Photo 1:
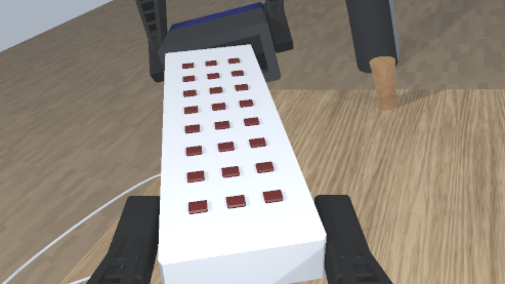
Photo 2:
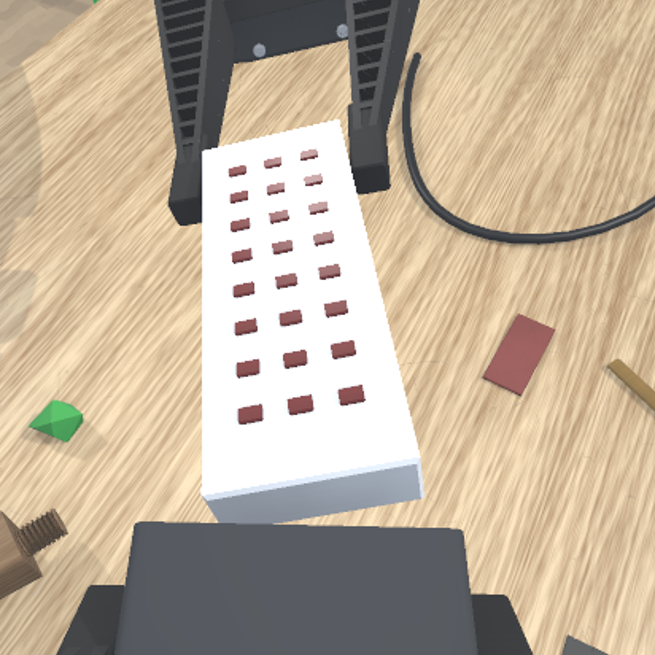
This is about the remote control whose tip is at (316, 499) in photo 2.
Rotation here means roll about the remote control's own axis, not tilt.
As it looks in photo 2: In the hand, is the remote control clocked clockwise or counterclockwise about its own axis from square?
clockwise
